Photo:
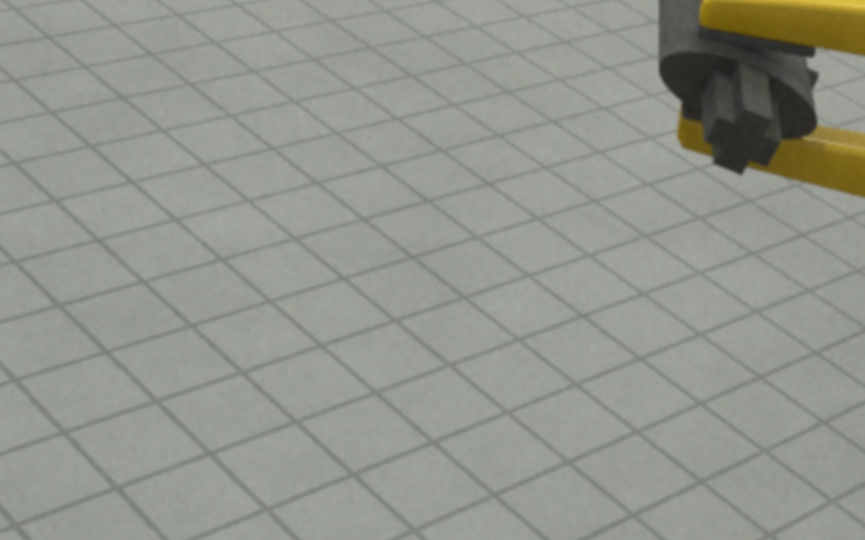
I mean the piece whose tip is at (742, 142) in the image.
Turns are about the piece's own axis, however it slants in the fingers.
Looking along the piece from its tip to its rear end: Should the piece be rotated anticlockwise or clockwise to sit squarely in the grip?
anticlockwise
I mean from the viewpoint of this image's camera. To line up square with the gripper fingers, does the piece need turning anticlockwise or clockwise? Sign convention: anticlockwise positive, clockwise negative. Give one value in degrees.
14
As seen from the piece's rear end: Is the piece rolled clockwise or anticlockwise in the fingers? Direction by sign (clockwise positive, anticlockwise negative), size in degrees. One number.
-14
